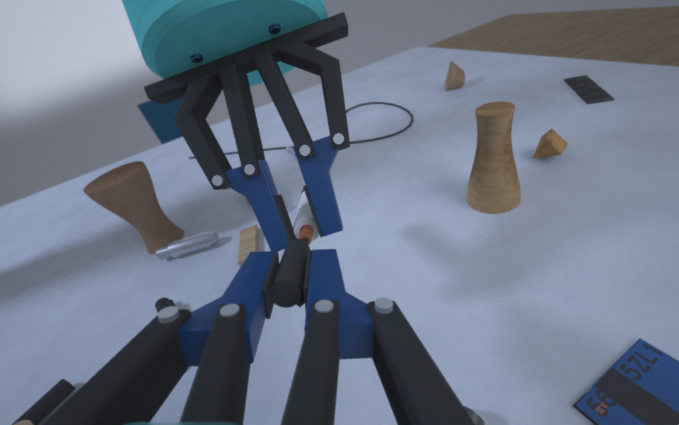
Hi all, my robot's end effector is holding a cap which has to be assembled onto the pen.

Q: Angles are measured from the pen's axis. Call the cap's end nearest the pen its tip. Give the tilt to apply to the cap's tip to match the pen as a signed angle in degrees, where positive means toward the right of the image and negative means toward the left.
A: -2.4°
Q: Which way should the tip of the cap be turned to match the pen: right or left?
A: Left
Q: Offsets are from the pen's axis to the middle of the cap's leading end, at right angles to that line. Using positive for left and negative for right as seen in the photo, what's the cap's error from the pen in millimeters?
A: +2.4 mm
